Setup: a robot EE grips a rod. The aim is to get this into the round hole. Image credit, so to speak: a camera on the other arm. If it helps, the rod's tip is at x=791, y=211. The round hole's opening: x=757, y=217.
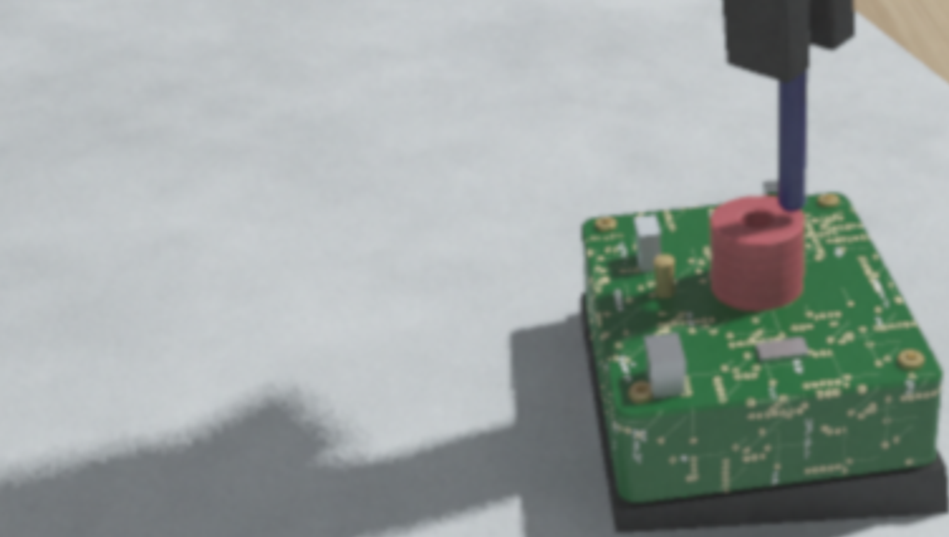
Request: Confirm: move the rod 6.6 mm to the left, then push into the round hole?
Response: No. Tilt the rod's back end 4° nearer to the camera, pivoting on its leading end. Then make that move, and slide it straight in.
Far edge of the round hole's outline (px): x=757, y=209
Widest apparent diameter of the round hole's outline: 35 px
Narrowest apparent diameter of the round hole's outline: 18 px
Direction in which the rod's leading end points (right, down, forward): [0.04, 0.90, 0.43]
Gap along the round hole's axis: 1.6 mm
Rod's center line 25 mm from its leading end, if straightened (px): x=793, y=95
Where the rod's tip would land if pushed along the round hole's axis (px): x=791, y=218
